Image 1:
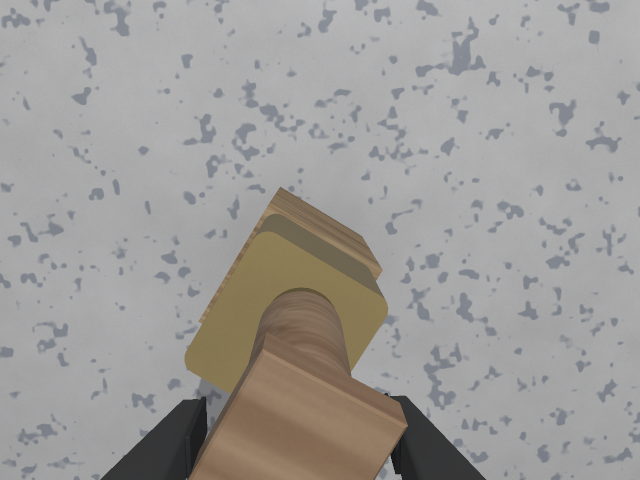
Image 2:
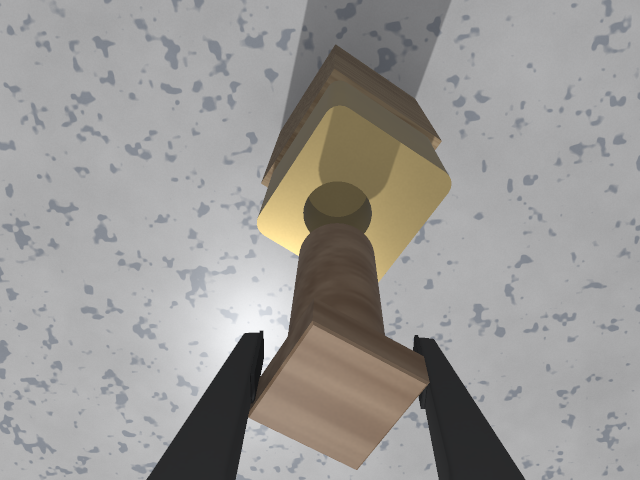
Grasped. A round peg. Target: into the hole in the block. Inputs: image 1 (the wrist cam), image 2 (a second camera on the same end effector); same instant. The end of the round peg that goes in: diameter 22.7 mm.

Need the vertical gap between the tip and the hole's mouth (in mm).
24.2 mm

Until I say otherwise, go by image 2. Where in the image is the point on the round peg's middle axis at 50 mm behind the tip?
(336, 353)

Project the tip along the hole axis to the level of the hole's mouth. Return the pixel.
(336, 227)

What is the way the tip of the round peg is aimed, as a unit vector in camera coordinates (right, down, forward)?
[0.03, -0.40, 0.92]

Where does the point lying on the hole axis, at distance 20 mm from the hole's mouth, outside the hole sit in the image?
(337, 237)

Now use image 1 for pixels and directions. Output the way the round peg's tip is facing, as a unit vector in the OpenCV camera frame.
[-0.02, -0.15, 0.99]

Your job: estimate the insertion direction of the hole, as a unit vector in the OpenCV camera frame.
[-0.02, -0.15, 0.99]

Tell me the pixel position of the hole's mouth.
(301, 323)

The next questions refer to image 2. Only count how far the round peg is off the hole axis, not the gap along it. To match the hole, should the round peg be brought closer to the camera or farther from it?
Closer

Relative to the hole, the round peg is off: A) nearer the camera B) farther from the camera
B

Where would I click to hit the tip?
(336, 258)

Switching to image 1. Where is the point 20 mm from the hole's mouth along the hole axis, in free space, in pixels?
(300, 344)

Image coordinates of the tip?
(300, 332)

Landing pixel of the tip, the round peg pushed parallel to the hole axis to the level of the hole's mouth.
(301, 308)

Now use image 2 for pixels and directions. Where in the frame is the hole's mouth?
(337, 214)

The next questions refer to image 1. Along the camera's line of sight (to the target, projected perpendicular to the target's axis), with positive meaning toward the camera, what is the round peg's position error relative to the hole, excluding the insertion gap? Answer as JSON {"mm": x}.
{"mm": 4.8}
